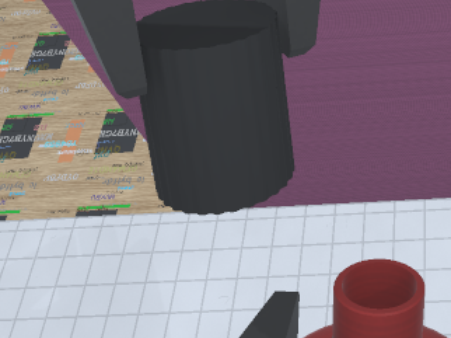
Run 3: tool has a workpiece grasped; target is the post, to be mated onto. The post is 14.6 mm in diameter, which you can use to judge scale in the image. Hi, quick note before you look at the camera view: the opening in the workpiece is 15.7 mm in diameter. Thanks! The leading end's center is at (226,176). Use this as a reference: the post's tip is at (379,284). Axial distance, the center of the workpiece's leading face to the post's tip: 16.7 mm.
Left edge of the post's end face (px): (333,286)
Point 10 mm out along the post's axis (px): (381,229)
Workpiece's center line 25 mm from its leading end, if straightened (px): (223,23)
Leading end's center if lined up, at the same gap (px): (383,190)
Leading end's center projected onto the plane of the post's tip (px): (228,269)

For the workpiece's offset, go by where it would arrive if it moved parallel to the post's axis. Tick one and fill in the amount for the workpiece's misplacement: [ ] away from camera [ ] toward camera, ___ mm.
Away from camera, 5.9 mm

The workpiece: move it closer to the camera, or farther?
Closer

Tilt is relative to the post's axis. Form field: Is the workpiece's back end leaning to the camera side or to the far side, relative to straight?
The back end leans 2° to the camera side.
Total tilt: 6°
